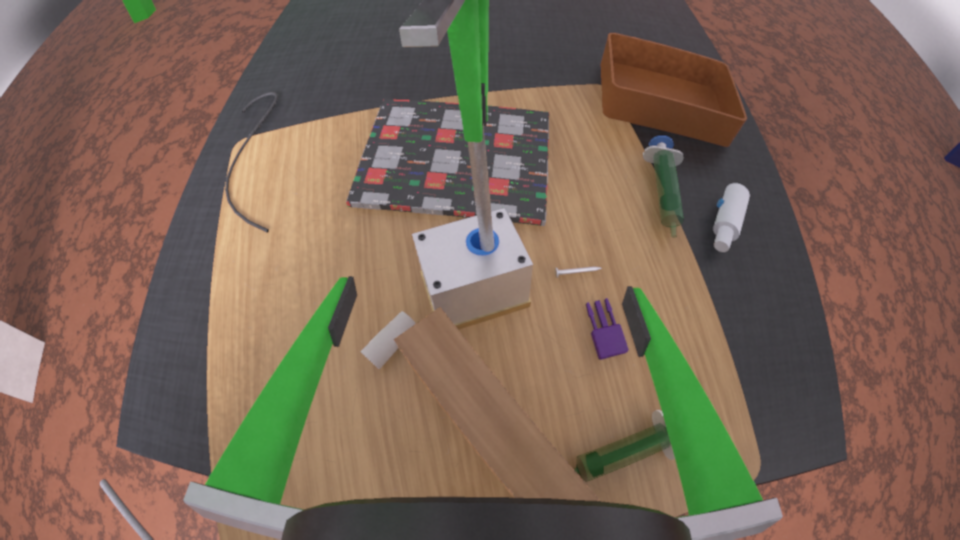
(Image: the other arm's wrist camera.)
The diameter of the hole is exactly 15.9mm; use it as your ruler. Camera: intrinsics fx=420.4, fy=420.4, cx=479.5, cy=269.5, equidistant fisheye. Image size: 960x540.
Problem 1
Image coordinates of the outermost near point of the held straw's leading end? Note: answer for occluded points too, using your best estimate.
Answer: (487, 251)
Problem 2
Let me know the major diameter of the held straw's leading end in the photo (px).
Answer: 13 px
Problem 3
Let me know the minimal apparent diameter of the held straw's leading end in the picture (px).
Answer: 10 px
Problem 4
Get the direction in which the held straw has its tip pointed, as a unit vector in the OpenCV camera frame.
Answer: [0.08, 0.59, 0.80]
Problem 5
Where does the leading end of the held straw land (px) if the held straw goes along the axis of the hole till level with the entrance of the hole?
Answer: (487, 246)
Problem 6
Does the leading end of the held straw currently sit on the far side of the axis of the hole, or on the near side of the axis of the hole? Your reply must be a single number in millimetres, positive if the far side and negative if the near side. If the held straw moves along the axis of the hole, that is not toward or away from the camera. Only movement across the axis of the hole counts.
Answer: -5.4
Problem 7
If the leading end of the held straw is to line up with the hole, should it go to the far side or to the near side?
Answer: Far side
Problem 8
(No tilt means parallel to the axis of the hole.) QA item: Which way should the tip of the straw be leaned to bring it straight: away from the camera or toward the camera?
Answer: The tip should be leaned 2° away from the camera.
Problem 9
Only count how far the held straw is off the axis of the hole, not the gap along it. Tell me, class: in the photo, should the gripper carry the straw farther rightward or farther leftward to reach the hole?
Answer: It should carry it farther leftward.
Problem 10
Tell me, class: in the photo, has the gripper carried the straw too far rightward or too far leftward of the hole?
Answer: It has carried it too far rightward.
